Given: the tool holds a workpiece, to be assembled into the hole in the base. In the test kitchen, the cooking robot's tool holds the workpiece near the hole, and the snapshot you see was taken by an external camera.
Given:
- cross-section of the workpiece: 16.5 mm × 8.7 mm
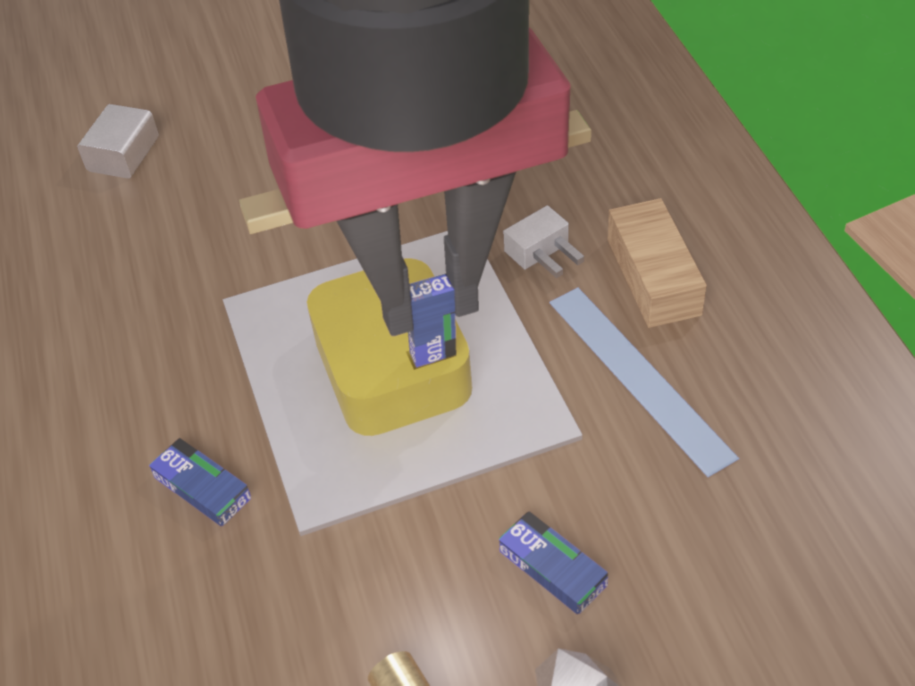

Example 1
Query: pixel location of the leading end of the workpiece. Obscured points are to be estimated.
[432, 354]
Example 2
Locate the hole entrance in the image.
[431, 353]
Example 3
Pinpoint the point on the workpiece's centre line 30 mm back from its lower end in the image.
[429, 303]
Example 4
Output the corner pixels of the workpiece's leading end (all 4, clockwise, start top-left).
[412, 352], [447, 342], [453, 355], [417, 366]
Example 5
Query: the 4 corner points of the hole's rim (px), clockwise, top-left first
[405, 351], [448, 337], [456, 356], [413, 370]
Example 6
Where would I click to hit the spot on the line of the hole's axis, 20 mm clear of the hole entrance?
[427, 320]
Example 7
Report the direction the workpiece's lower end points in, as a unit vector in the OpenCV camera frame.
[0.02, 0.64, 0.77]
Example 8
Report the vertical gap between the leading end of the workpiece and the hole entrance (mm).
2.4 mm
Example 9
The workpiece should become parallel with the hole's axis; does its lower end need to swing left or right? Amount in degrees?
right, 2 degrees
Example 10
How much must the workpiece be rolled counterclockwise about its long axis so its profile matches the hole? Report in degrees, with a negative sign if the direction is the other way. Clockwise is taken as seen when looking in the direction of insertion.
0
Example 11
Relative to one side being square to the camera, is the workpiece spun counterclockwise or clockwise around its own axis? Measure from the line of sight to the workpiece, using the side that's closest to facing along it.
counterclockwise
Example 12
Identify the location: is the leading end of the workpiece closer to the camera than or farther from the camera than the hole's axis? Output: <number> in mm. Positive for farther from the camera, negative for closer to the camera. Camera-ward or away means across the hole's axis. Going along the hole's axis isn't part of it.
-2.3
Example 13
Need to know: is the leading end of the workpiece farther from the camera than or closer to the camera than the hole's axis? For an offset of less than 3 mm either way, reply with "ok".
ok
